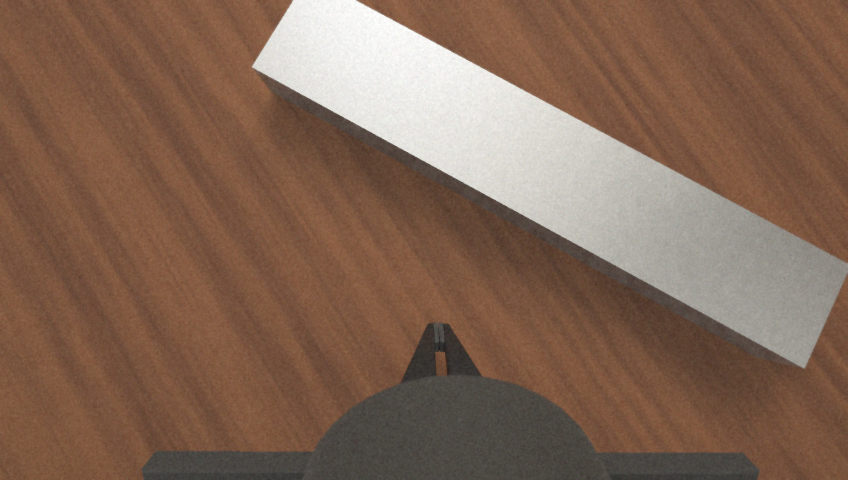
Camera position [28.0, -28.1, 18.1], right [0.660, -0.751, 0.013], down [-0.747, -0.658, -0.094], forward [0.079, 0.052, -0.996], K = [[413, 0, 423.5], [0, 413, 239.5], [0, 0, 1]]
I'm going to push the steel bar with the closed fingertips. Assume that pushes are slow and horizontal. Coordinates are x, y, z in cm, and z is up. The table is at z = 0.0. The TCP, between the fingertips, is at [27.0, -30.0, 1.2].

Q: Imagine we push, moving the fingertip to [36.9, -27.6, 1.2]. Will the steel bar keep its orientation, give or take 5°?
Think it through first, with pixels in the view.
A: The push goes from [437, 327] to [549, 112].
In the view, it goes mostly up.
The center of mass is at [539, 172].
The push's line passes left of the center of mass.
Pushing up, left of the center of mass, turns it clockwise.
Answer: No
